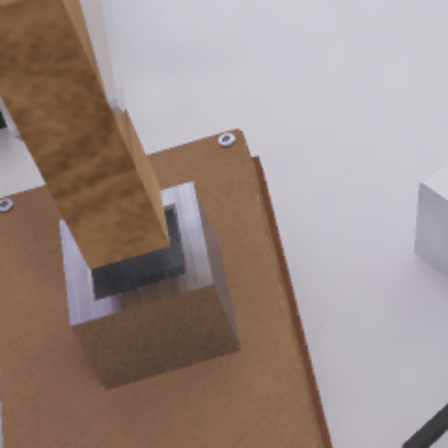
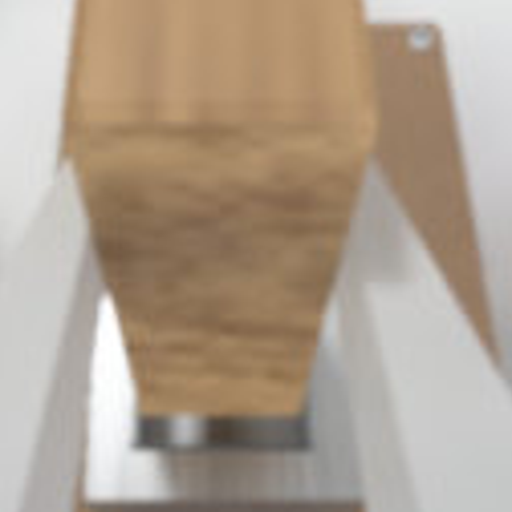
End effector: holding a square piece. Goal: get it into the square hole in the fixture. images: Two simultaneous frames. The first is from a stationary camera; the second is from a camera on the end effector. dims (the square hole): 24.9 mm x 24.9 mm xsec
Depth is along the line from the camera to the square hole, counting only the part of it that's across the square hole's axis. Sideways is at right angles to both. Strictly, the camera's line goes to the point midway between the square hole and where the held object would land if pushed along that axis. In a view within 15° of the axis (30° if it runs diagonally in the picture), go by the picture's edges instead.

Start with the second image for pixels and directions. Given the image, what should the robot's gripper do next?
It's lined up and straight, so slide it straight in.
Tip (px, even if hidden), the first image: (126, 230)
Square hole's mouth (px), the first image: (133, 251)
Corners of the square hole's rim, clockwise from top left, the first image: (85, 231), (172, 205), (184, 271), (93, 298)
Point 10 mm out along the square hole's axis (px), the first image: (122, 227)
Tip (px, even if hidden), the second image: (219, 333)
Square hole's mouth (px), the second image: (223, 351)
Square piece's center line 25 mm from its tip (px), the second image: (219, 275)
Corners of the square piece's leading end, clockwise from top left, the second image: (154, 266), (284, 266), (290, 408), (148, 408)
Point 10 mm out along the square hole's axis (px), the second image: (223, 332)
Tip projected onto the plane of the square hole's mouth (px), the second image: (219, 350)
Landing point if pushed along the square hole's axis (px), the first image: (136, 250)
